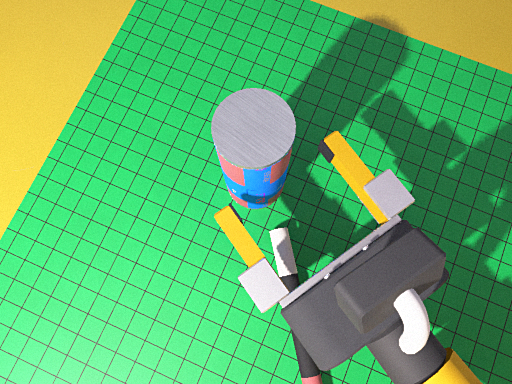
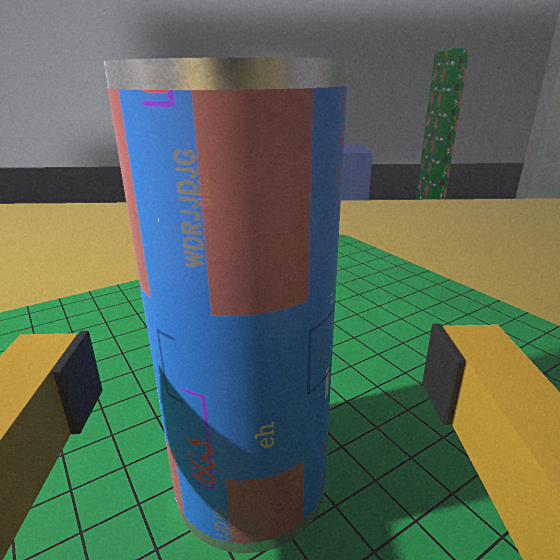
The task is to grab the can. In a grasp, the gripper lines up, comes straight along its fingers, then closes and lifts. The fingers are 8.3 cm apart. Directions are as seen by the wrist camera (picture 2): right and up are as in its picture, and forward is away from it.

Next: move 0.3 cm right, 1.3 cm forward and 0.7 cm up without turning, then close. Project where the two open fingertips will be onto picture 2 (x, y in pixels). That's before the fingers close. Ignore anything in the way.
(126, 326) and (420, 320)

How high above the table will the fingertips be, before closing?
6.8 cm

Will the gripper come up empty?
No
